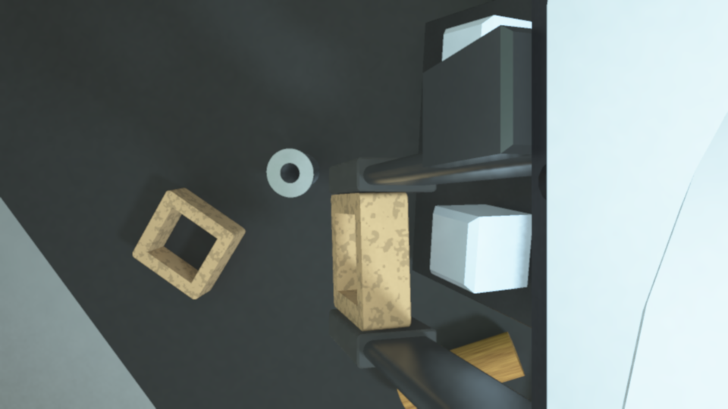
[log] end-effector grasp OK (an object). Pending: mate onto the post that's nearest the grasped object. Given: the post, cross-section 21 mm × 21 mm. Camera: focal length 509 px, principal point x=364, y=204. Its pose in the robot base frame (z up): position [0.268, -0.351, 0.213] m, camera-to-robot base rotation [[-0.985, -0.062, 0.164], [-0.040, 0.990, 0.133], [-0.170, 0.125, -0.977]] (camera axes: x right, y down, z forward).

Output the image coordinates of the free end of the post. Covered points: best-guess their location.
x=448, y=247
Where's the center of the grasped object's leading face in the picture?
x=388, y=253
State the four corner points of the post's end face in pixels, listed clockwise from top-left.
x=433, y=213, x=468, y=223, x=464, y=284, x=429, y=269
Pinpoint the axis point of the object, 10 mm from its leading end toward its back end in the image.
x=355, y=255
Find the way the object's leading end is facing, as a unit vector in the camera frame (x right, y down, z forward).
[0.96, -0.03, 0.27]
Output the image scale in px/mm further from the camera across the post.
2.0
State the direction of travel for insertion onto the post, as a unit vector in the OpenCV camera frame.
[0.90, -0.02, 0.44]
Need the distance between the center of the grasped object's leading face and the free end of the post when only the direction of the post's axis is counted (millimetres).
13.4
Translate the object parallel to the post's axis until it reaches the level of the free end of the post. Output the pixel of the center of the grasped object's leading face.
x=426, y=250
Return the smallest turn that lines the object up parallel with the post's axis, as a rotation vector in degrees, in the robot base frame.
[1, -10, -1]
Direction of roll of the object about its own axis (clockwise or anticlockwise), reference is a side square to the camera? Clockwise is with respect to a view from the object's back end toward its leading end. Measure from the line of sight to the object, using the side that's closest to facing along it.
clockwise
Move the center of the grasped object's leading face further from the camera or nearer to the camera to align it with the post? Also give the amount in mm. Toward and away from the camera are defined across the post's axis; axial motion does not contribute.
11.3 mm nearer
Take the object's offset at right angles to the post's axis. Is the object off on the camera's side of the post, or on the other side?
the other side
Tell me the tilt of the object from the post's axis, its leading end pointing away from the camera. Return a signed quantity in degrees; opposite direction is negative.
-10.2
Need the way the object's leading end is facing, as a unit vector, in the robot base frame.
[-0.90, -0.03, -0.43]
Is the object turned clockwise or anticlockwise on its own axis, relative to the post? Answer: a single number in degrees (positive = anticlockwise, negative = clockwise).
8.0
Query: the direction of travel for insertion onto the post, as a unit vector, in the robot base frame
[-0.81, 0.00, -0.58]
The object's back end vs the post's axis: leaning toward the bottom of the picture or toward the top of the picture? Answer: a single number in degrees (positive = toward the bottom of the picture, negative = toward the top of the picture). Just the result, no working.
-0.8
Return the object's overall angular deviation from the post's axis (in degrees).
10.2
